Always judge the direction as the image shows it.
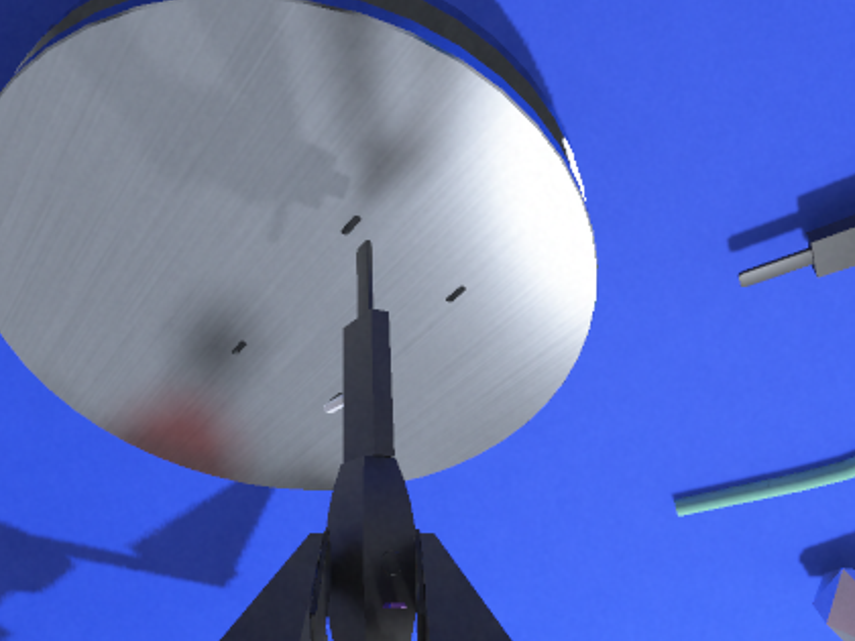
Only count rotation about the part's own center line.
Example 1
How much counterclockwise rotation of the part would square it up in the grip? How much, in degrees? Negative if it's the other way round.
+30.5
